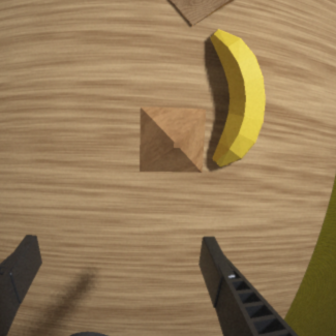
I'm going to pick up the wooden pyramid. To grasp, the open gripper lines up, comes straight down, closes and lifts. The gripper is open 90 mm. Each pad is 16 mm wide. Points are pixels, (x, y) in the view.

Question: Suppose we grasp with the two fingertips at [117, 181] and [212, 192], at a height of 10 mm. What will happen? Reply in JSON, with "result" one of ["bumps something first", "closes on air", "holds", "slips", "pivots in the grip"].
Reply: {"result": "closes on air"}
